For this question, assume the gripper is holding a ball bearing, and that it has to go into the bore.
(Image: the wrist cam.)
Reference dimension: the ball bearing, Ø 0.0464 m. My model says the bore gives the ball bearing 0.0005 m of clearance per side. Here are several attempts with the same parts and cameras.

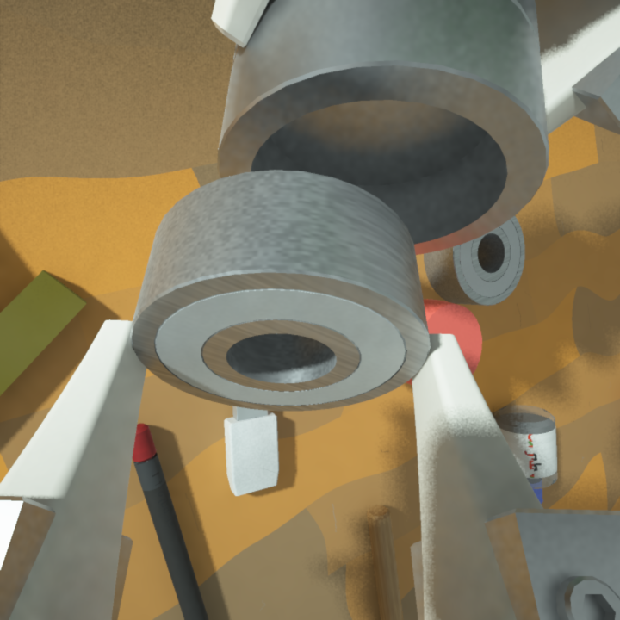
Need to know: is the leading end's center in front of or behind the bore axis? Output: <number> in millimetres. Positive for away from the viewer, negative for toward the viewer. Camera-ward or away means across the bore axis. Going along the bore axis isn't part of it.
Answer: 0
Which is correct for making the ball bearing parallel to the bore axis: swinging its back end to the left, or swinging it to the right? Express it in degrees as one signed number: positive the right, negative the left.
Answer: -4
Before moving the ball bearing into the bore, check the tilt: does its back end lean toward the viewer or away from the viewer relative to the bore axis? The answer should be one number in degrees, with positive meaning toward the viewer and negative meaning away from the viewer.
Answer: 16
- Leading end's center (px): [285, 274]

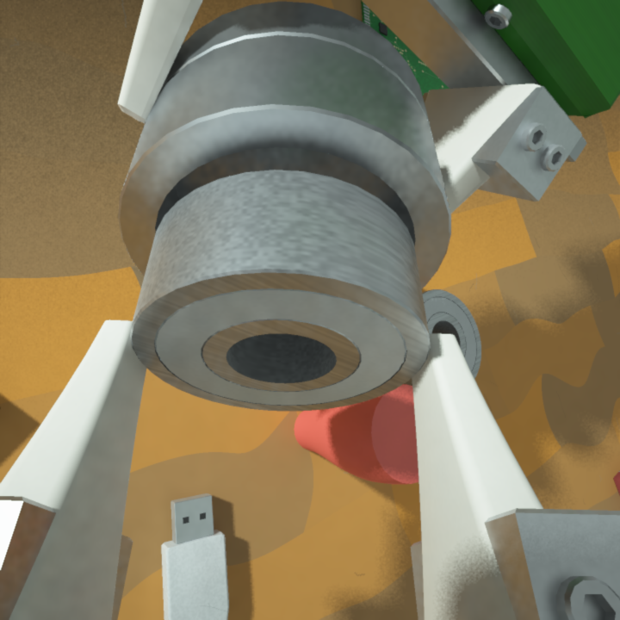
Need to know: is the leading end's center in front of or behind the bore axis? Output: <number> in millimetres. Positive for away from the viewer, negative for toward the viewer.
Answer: 0
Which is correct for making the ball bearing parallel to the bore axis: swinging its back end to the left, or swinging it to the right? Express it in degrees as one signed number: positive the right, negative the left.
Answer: 0
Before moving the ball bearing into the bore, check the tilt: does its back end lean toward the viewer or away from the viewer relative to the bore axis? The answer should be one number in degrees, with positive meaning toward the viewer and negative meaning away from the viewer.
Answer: 0
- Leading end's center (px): [285, 274]
